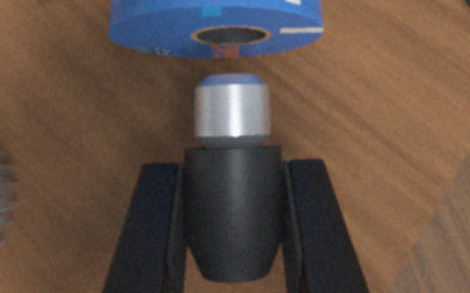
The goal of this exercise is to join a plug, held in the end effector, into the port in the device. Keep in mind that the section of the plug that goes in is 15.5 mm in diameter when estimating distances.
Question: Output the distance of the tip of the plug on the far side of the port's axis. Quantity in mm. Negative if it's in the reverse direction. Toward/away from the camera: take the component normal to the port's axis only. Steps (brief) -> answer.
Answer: Leading end at (231, 76), port at (231, 36)
Gap along the axis ≈ 9.6 mm
Pushed straight in, it lands at (231, 32)
Its miss has a component of 3.9 px toward the camera
Scale that way ≈ 1.09 px/mm
Offset = 3.9 / 1.09 = 3.6 mm
Answer: -3.6
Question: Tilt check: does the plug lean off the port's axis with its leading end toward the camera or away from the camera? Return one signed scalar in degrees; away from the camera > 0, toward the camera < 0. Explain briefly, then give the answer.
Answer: If it were straight, the plug would be seen about 81° from end-on
It's seen about 84° from end-on
Its back end leans 84 - 81 = 3° away from the camera, so its leading end points toward the camera
Answer: -3
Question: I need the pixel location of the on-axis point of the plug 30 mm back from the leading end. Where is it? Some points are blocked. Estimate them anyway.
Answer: (234, 236)
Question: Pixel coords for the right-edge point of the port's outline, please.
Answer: (266, 35)
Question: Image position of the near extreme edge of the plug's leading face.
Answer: (231, 73)
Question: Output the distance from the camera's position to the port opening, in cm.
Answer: 11.4 cm
